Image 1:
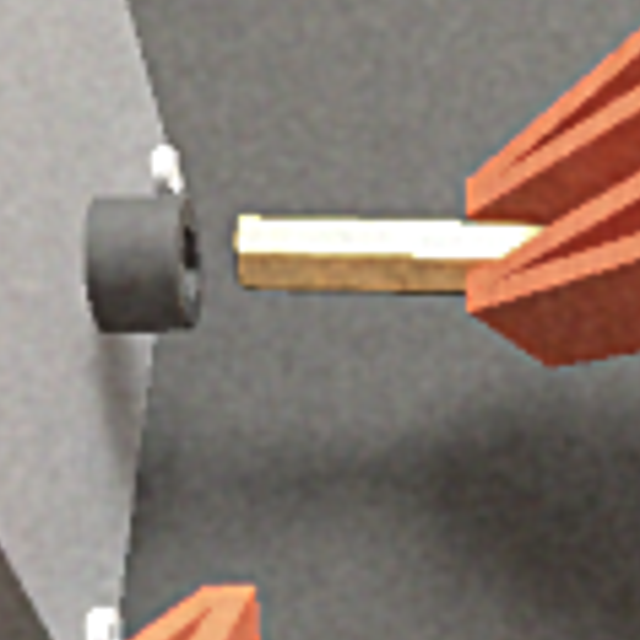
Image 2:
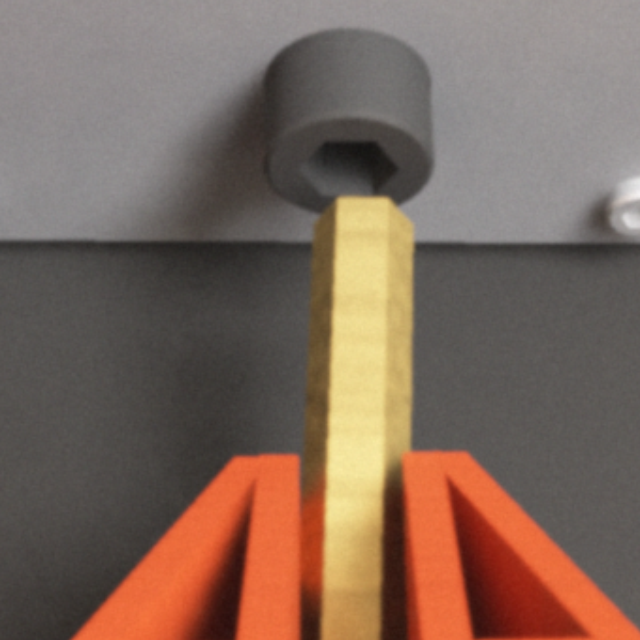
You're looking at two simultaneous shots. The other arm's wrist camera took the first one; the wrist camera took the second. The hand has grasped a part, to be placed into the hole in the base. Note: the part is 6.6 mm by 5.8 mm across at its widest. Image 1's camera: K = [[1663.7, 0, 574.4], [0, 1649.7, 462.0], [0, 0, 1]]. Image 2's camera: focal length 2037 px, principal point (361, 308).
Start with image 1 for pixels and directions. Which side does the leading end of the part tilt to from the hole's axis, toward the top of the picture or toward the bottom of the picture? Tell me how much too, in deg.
3° up
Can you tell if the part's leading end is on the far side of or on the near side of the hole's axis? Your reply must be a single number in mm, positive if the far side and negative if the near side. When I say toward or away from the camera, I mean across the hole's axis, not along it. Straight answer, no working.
0.7
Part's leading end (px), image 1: (240, 255)
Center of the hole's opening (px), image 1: (190, 263)
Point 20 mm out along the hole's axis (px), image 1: (425, 256)
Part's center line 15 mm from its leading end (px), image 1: (415, 259)
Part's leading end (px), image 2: (363, 219)
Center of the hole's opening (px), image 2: (348, 169)
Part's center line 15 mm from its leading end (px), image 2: (358, 413)
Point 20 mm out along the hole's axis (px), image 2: (354, 420)
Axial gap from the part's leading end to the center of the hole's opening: 4.1 mm
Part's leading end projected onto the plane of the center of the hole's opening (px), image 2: (362, 170)
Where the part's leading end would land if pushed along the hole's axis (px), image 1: (191, 256)
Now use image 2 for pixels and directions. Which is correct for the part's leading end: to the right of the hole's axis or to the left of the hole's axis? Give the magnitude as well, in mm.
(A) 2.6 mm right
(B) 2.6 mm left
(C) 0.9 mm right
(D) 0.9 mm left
C
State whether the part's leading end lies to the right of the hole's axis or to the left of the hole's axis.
Right
